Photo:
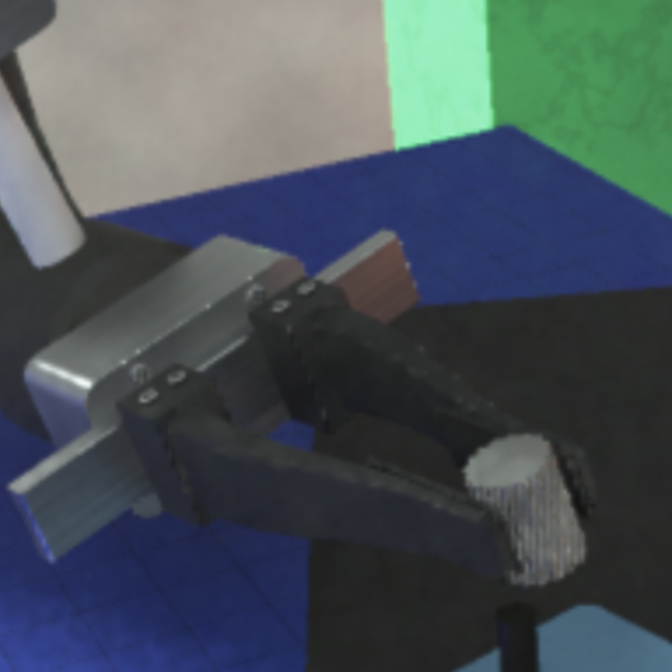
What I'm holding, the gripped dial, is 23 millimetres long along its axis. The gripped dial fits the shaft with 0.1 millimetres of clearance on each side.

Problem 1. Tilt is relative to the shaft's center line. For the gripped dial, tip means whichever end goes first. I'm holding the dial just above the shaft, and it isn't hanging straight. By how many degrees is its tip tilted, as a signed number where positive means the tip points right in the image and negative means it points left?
14°
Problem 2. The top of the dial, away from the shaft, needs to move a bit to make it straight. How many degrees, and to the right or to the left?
14° to the right
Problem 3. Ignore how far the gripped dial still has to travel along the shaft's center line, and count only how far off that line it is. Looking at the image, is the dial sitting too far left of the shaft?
No
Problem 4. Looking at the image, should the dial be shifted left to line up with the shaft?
Yes
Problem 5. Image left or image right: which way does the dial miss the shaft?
Image right
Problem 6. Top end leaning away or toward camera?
toward
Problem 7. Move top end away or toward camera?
away
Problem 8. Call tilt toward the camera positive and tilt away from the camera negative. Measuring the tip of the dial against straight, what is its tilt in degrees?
-5°
